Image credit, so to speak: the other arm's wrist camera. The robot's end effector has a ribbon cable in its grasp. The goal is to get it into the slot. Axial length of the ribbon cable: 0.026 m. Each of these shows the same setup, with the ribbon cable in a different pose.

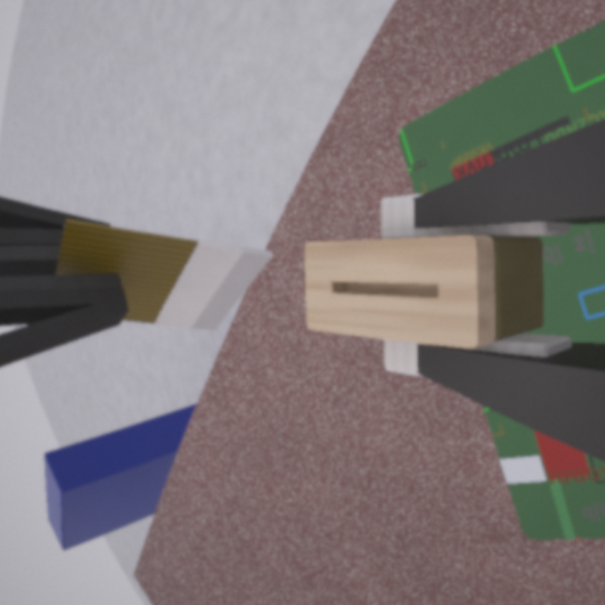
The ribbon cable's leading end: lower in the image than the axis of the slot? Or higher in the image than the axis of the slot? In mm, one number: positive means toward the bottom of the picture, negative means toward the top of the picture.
-0.9
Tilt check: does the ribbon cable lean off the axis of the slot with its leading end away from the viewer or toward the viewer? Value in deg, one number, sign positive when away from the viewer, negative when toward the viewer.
-11
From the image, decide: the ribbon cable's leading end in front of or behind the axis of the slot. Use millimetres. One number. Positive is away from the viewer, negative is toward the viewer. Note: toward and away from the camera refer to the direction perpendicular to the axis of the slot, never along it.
+4.5
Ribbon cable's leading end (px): (239, 295)
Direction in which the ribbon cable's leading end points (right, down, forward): [0.76, 0.15, 0.63]

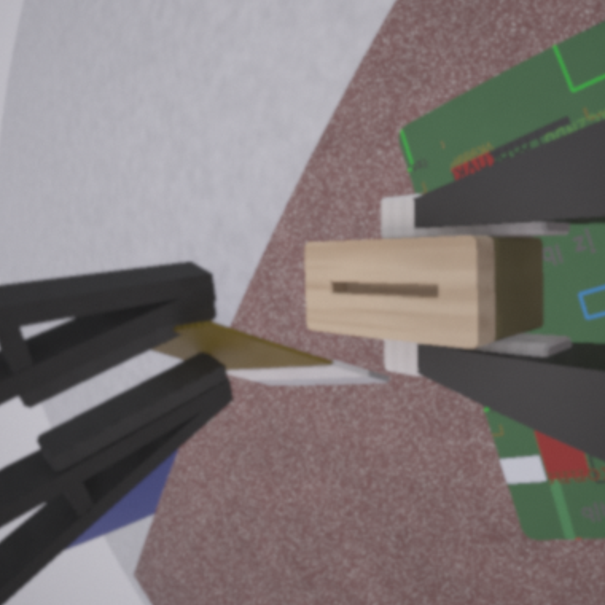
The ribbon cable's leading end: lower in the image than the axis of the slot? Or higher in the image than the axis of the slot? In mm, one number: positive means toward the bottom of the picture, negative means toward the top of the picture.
+12.4
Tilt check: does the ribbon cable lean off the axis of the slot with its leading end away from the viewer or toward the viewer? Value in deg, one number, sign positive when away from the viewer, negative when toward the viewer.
+5
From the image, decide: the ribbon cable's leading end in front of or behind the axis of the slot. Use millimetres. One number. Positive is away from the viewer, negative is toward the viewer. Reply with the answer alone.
-4.4
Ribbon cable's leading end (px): (324, 381)
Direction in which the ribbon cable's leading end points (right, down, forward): [0.57, 0.36, 0.74]

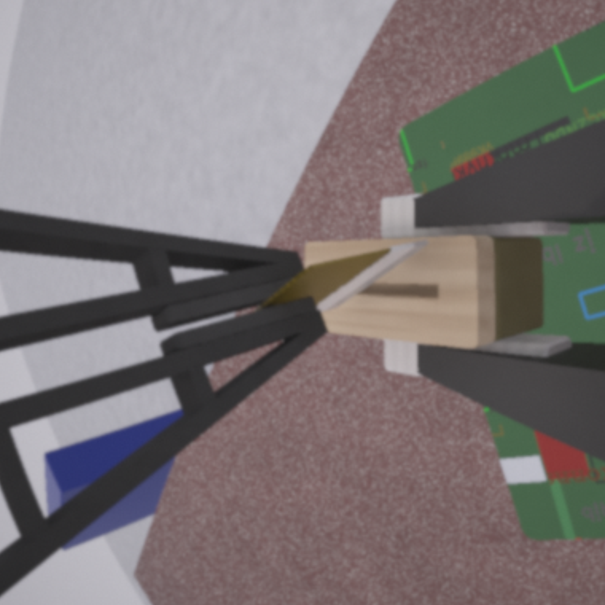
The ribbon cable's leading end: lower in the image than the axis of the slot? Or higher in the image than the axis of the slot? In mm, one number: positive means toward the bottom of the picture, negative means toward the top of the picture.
-2.2
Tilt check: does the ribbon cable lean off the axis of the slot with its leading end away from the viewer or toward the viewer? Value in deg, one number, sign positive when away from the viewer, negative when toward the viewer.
+6
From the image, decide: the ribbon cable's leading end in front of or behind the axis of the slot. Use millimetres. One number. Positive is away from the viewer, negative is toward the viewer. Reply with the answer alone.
-1.3
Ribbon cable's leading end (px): (378, 275)
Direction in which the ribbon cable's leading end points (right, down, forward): [0.52, -0.11, 0.85]

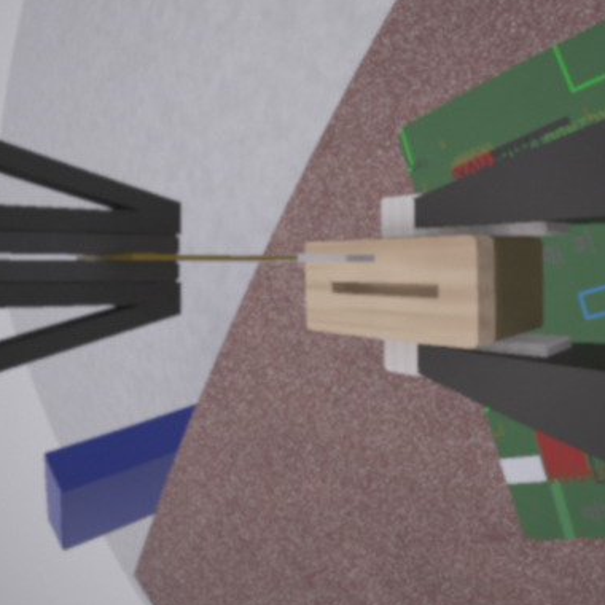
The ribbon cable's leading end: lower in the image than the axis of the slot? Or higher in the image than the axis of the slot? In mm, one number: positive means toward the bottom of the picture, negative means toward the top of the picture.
-4.9
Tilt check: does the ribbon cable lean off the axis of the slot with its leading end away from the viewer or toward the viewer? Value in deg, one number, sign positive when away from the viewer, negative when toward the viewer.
-4
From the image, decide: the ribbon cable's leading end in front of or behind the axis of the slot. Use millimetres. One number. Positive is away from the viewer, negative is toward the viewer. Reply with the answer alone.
-11.3
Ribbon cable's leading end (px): (312, 259)
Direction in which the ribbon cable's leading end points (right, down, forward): [0.67, 0.02, 0.74]
